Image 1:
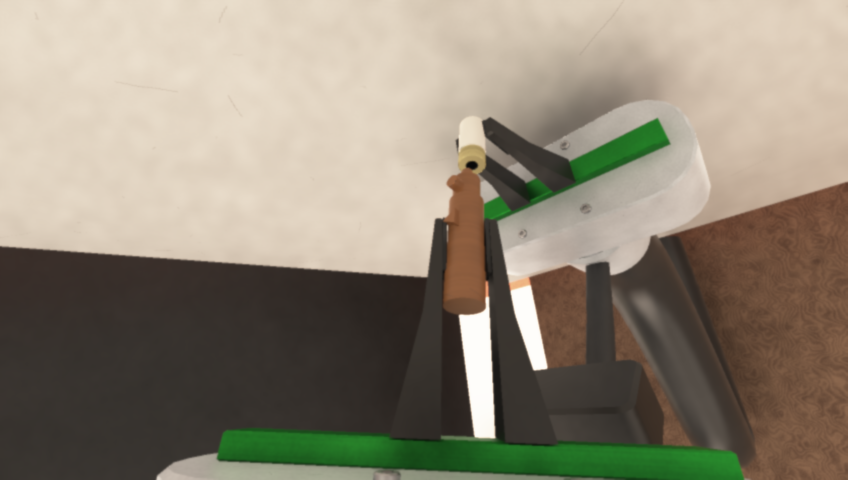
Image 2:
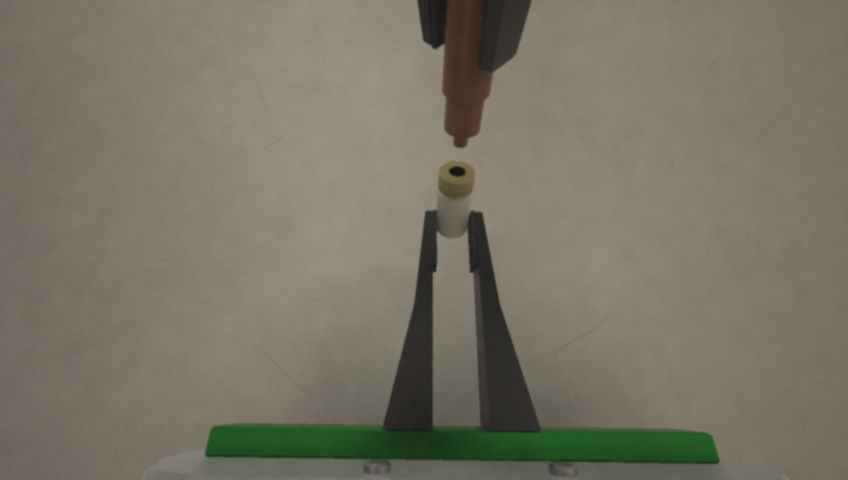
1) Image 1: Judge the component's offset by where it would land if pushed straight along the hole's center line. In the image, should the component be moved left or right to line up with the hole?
Right
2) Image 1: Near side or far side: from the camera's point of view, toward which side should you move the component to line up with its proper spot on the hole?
Far side
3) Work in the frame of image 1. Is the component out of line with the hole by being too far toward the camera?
Yes
